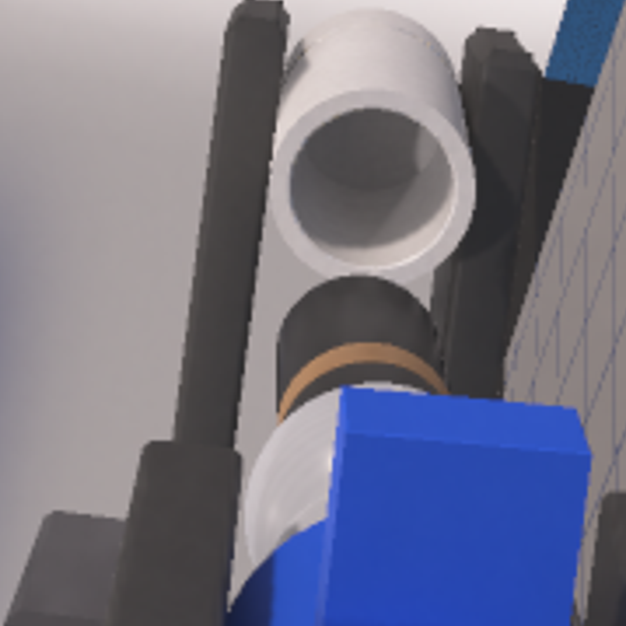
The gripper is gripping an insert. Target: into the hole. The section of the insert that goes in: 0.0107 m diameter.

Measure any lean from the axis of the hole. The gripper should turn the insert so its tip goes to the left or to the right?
So the tip goes to the right.
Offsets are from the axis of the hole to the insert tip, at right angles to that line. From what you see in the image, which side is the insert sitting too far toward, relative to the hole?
The left
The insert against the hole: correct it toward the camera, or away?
toward the camera
